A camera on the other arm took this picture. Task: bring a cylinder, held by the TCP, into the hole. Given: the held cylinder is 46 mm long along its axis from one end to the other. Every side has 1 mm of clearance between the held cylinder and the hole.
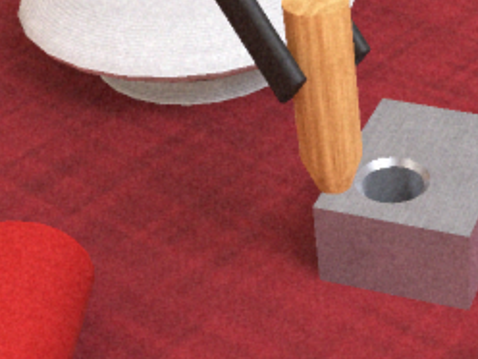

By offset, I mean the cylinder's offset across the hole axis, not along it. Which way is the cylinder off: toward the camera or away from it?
Toward the camera, 21.6 mm.

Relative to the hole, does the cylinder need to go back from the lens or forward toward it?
Back from the lens, 21.6 mm.

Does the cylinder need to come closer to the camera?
No.

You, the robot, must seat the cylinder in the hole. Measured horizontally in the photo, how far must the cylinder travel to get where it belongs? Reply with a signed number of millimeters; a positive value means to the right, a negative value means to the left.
+13.7 mm

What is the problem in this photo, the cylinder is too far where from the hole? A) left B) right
A

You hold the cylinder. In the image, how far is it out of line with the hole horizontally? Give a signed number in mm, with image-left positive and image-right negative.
+13.7 mm

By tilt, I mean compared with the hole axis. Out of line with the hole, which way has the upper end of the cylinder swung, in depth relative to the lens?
Away from the lens

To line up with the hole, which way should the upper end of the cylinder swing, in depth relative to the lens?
Toward the lens

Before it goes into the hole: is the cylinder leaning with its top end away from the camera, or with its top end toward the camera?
away
